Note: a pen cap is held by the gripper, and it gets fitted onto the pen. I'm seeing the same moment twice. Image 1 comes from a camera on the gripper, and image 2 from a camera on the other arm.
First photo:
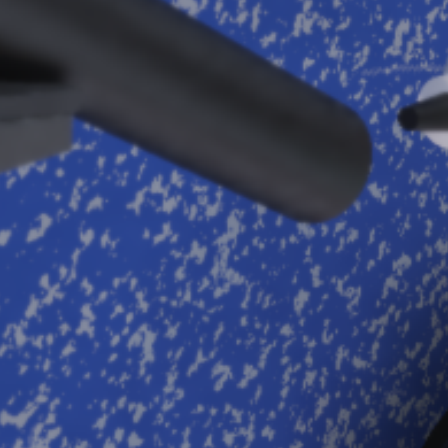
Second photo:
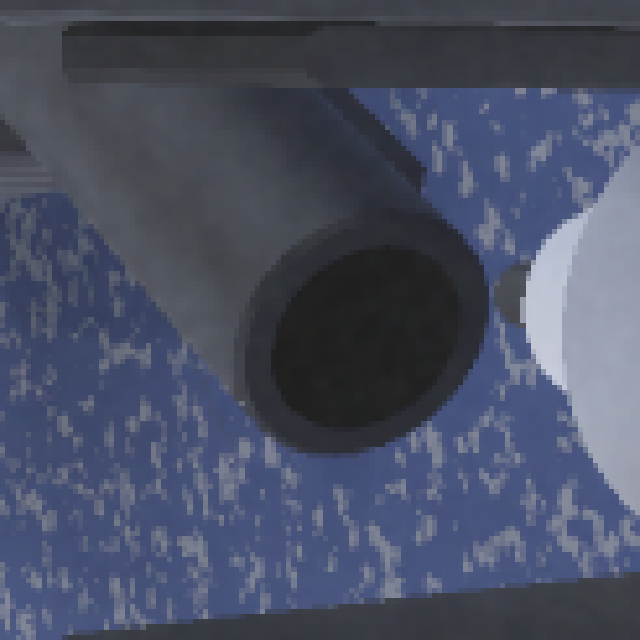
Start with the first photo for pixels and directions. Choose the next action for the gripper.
Swing the pen cap's back end 22 deg toward the bottom of the picture and 8 deg further from the camera, pivoting on its leading end. Move the pen cap 2.2 mm toward the top of the picture and 0.8 mm nearer to the camera. Then push it straight on.
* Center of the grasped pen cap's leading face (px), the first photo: [318, 162]
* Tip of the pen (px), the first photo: [408, 118]
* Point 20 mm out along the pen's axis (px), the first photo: [258, 144]
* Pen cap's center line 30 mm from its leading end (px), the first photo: [80, 37]
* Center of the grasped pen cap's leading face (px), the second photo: [367, 338]
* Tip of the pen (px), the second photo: [521, 293]
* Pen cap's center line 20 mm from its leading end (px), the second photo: [165, 115]
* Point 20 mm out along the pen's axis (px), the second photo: [273, 263]
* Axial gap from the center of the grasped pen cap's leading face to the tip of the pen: 12.1 mm
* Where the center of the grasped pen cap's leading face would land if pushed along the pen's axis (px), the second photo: [524, 362]
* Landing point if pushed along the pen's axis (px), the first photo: [405, 145]
